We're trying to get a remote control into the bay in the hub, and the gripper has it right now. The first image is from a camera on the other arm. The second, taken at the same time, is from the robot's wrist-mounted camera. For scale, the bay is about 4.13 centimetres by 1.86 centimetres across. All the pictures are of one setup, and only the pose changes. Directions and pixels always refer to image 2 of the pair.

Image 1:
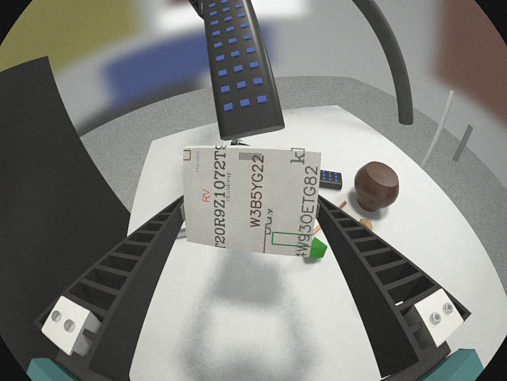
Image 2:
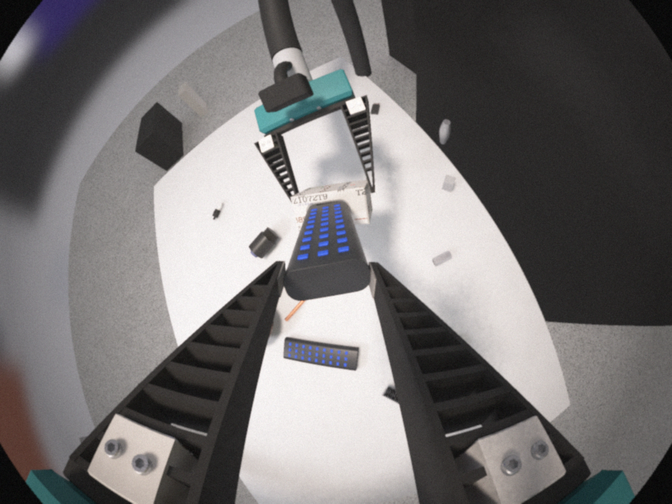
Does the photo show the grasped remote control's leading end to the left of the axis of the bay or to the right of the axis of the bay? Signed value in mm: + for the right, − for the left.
+1.7

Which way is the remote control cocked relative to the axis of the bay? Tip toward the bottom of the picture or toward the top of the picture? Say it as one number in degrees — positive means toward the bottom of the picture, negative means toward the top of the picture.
+1

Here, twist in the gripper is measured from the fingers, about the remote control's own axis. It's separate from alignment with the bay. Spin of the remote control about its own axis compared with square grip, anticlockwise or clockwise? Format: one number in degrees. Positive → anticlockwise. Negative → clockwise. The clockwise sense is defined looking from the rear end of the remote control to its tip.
+12

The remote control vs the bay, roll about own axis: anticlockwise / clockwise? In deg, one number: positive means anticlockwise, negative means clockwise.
+1
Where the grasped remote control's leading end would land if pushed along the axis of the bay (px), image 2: [329, 210]
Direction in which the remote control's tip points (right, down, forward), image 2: [-0.03, -0.40, 0.92]

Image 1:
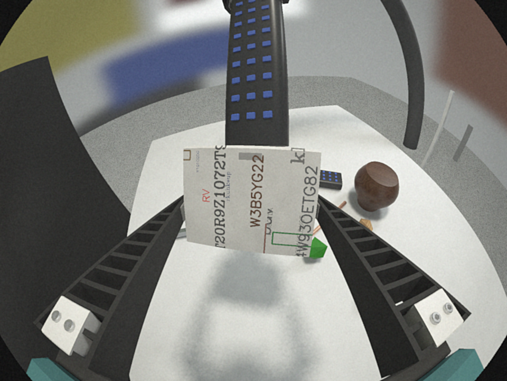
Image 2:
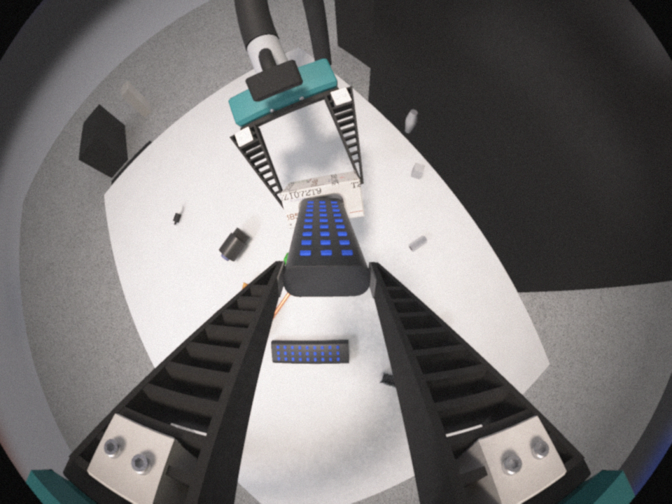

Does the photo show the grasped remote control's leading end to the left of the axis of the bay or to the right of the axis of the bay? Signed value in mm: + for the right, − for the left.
-0.3

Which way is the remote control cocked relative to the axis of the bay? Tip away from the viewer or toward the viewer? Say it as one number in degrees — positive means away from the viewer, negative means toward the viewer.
+1

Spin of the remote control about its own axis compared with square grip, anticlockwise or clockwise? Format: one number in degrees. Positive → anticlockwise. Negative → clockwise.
0

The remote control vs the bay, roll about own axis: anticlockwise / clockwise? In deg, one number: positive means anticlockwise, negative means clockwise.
-11
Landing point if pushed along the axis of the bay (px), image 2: [321, 206]
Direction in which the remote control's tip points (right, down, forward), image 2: [-0.07, -0.44, 0.89]

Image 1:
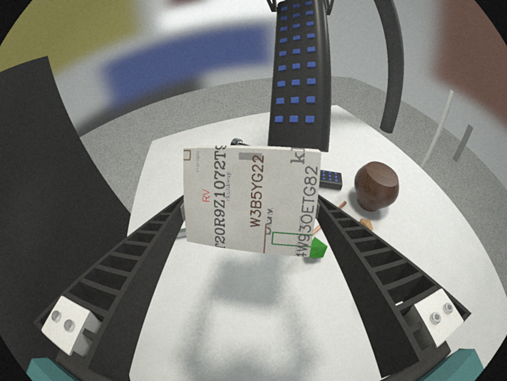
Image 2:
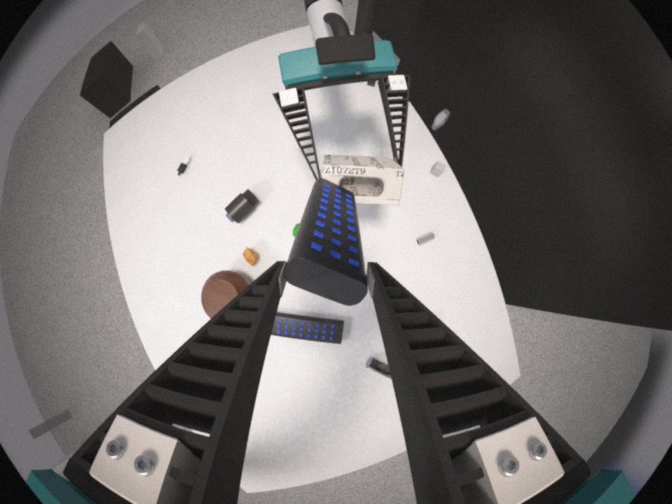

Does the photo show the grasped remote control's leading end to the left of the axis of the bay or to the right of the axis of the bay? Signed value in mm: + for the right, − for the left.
-25.9

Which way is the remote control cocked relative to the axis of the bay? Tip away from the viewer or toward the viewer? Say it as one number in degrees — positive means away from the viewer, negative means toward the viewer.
+1

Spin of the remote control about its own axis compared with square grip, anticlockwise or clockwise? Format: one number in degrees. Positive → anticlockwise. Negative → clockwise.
-25

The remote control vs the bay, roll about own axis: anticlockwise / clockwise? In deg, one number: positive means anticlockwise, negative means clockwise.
-25
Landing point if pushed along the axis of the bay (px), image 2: [333, 192]
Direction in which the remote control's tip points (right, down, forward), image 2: [0.02, -0.54, 0.84]

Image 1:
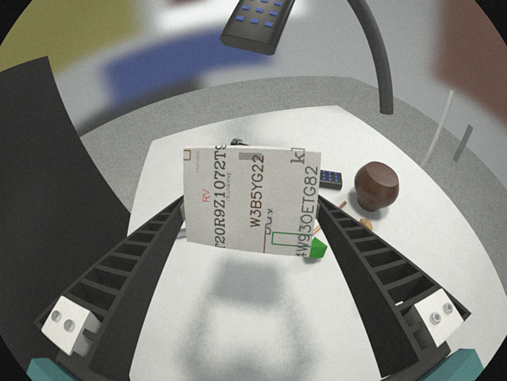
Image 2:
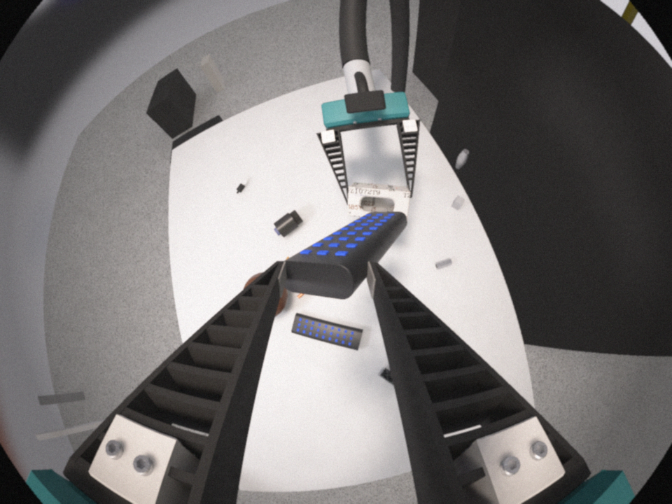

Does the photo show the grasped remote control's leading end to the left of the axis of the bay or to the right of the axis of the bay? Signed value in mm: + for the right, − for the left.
+8.7

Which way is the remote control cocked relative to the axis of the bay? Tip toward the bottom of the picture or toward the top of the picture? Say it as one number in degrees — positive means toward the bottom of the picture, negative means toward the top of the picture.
+1

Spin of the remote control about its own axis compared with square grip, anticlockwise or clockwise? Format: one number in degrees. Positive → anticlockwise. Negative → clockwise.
+9

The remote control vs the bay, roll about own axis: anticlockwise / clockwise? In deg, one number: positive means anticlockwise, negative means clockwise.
+10
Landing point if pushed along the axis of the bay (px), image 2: [384, 205]
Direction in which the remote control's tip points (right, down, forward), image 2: [0.44, -0.32, 0.84]

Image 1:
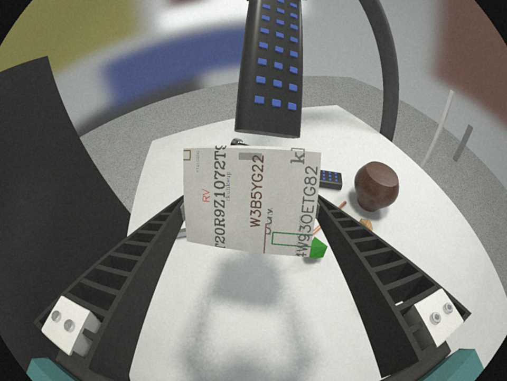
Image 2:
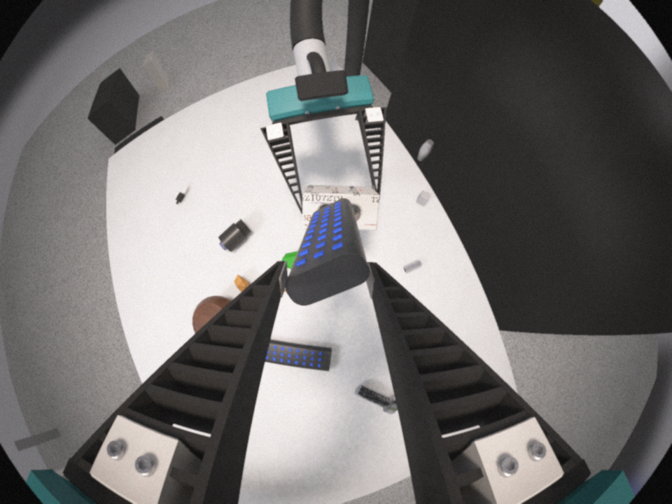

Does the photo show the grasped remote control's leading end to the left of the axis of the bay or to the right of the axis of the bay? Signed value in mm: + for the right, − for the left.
-7.4

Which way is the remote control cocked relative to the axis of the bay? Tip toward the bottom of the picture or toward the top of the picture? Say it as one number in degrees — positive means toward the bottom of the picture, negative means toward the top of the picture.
+1

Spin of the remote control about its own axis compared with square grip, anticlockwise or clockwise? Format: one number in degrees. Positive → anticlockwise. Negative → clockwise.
+27

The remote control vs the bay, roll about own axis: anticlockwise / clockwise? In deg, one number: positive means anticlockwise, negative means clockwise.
+27
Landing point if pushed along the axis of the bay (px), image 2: [332, 210]
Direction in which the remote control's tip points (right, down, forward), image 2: [0.01, -0.40, 0.92]

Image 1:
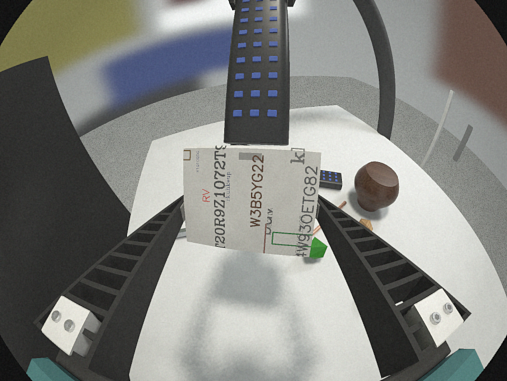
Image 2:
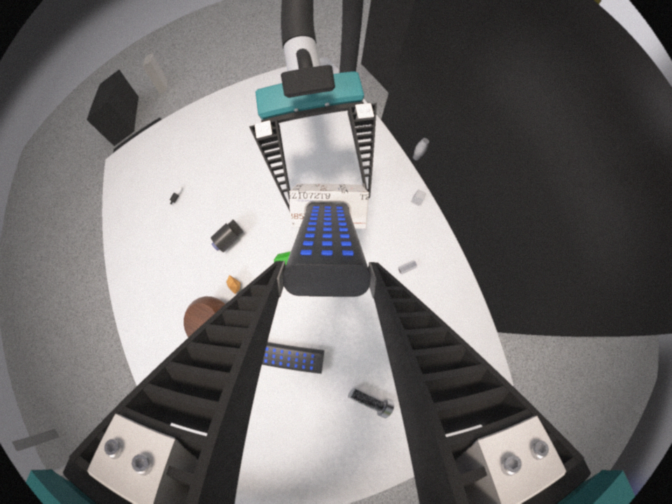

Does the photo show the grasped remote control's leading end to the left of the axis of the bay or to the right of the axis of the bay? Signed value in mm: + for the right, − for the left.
0.0

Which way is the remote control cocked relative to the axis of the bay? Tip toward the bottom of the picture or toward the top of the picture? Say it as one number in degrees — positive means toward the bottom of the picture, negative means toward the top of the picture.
0

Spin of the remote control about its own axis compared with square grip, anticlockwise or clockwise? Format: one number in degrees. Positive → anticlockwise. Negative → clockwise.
0

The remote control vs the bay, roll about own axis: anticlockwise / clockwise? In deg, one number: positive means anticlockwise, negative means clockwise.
0
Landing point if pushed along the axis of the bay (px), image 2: [327, 211]
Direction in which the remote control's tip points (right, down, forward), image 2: [-0.03, -0.40, 0.92]
